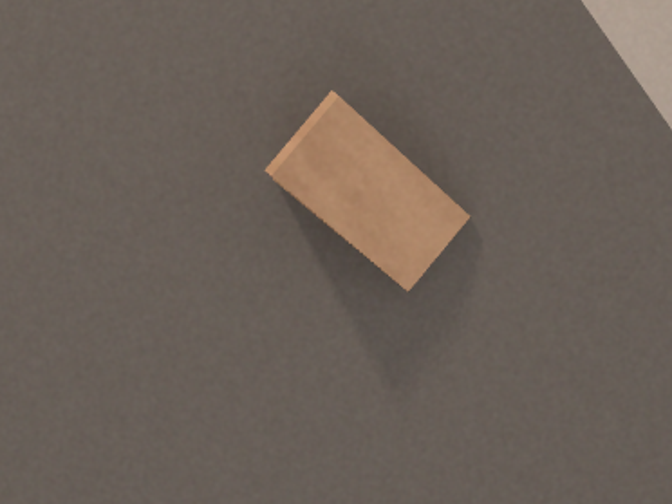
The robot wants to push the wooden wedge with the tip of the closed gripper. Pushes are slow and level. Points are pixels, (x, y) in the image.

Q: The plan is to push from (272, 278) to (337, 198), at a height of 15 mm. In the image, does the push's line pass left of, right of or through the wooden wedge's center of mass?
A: Through it

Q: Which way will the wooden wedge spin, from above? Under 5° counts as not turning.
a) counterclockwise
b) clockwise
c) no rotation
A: c
